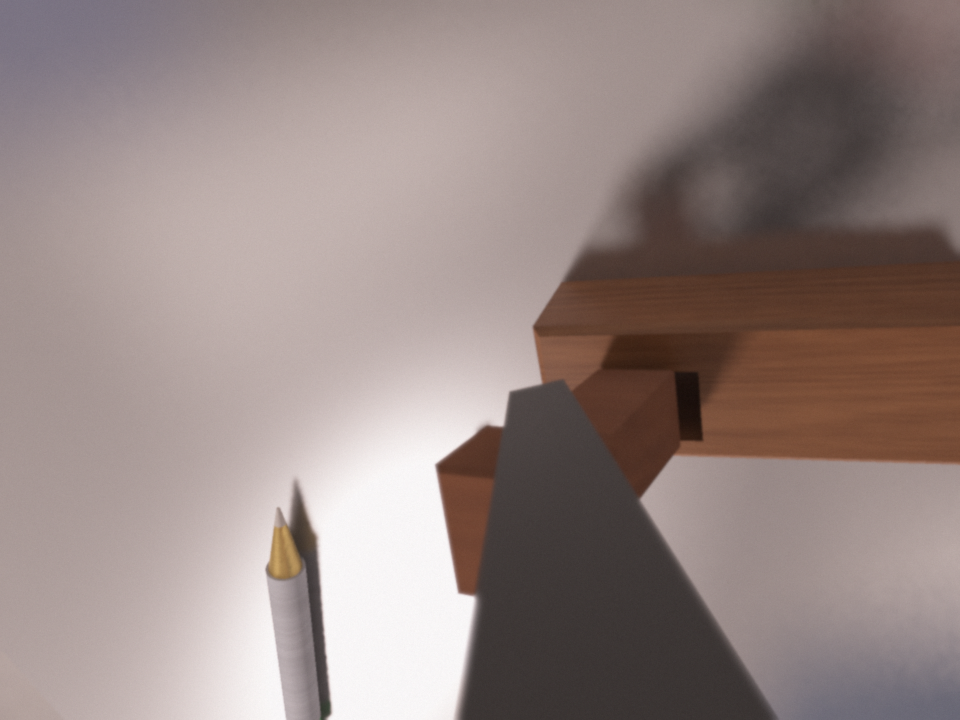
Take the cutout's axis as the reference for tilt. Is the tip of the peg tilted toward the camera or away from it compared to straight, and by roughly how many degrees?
Away from the camera, 5°
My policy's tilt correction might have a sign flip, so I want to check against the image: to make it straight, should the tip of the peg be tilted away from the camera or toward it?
The tip should be tilted toward the camera.
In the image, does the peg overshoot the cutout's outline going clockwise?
No.
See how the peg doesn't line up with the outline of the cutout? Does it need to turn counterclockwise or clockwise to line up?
clockwise
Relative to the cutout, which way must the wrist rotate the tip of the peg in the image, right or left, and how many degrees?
Left, 12 degrees
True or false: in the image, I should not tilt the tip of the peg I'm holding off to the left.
False
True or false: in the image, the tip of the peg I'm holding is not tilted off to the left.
True
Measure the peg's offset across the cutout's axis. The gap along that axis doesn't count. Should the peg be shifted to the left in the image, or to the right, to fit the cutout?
It should be shifted to the right.
